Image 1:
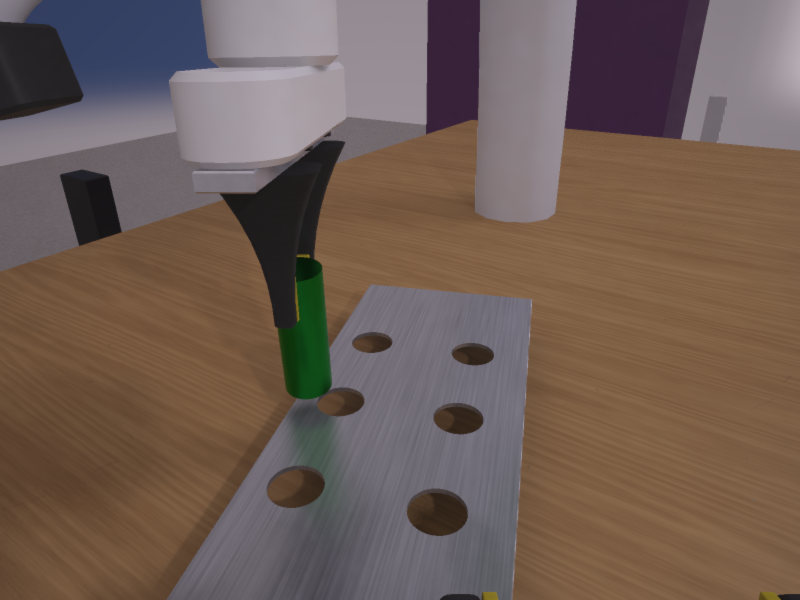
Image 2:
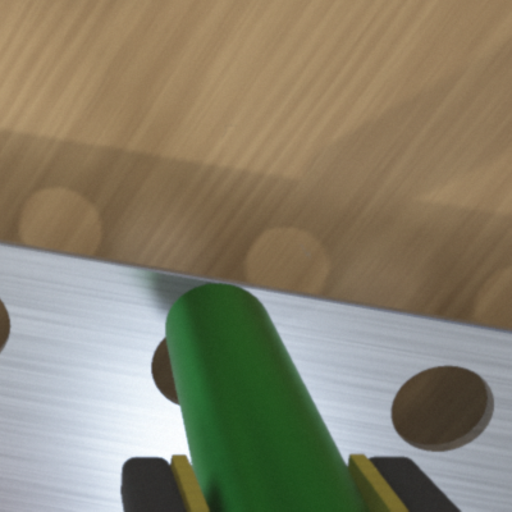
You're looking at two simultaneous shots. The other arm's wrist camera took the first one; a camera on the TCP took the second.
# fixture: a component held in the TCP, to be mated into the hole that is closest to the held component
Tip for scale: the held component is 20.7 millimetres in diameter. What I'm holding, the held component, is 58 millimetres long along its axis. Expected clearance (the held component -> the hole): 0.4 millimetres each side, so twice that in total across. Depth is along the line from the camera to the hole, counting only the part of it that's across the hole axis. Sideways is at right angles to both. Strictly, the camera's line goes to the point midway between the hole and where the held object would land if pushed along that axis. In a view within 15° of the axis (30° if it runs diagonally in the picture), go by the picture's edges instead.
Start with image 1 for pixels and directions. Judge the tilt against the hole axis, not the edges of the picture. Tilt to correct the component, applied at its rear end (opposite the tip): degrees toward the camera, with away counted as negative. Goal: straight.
-5°
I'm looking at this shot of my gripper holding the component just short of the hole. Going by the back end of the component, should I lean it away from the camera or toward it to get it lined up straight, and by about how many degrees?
Away from the camera, 5°
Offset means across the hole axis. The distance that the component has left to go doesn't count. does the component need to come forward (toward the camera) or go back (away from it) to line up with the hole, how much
forward, 4 mm
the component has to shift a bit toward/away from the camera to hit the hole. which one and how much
toward, 4 mm
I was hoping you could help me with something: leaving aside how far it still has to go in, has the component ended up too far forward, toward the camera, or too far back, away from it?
back
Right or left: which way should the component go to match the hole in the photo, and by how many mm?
Right, 14 mm
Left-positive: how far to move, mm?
-14 mm
